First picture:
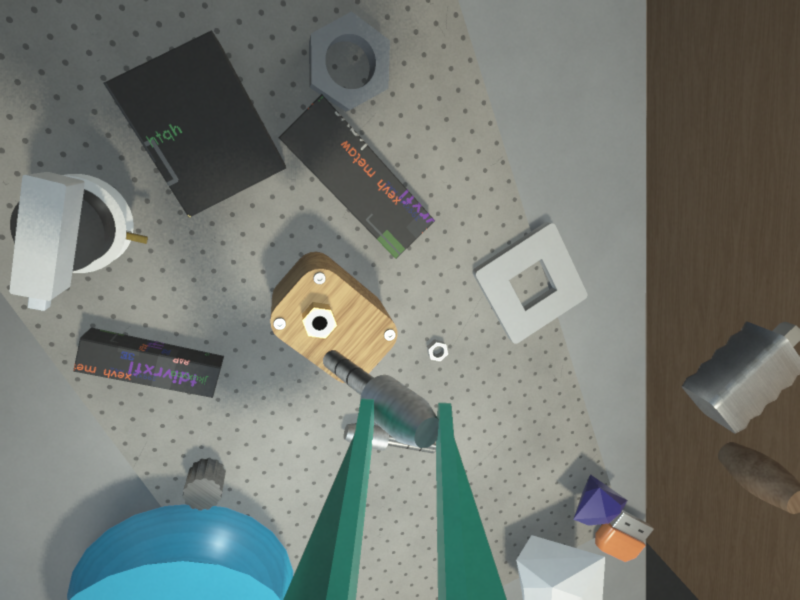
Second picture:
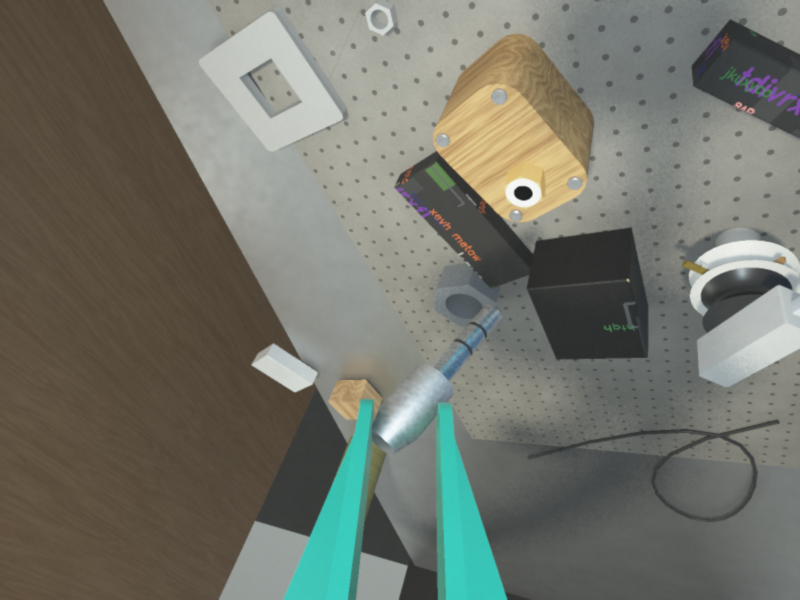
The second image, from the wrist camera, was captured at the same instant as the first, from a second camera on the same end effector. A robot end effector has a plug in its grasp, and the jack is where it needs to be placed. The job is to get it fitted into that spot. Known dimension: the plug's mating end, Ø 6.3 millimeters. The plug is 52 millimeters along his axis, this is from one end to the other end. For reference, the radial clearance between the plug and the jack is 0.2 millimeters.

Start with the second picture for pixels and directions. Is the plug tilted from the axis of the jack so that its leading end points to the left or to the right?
Right

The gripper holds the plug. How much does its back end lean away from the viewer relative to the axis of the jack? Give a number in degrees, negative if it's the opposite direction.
0.1

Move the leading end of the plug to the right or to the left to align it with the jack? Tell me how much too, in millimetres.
0.1 mm right

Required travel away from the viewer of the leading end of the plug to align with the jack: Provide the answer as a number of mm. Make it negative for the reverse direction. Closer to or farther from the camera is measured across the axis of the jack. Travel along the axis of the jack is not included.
-5.4
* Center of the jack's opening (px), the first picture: (319, 323)
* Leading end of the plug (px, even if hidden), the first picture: (330, 358)
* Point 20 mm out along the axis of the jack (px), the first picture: (323, 340)
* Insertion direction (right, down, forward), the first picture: [-0.21, -0.29, 0.93]
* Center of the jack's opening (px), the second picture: (523, 193)
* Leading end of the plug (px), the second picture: (494, 310)
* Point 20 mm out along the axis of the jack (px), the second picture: (513, 231)
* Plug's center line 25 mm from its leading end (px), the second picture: (445, 368)
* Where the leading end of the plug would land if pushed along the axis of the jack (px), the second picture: (520, 205)
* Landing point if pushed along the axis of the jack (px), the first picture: (319, 310)
